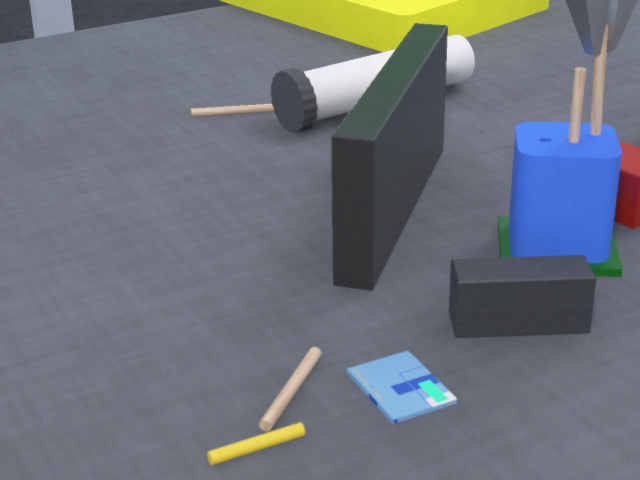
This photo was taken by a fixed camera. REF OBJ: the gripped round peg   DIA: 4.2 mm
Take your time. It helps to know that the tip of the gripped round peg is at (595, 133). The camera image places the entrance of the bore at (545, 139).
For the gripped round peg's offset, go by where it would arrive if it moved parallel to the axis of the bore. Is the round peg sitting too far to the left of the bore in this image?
No

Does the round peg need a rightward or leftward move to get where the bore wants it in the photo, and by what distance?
Leftward, 18.8 mm

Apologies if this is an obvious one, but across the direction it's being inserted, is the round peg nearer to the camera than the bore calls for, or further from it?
further

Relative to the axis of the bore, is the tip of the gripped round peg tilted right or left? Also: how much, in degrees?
Right, 2 deg

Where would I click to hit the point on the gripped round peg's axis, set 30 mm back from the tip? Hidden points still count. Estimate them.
(600, 61)

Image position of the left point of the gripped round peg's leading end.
(590, 133)

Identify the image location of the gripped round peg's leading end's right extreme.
(601, 133)

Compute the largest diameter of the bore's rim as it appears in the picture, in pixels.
12 px

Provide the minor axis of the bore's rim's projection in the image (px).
5 px

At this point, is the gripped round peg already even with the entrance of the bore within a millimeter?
Yes

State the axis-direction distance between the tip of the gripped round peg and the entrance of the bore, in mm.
0.3 mm

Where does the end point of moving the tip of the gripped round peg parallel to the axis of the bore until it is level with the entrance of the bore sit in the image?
(595, 133)
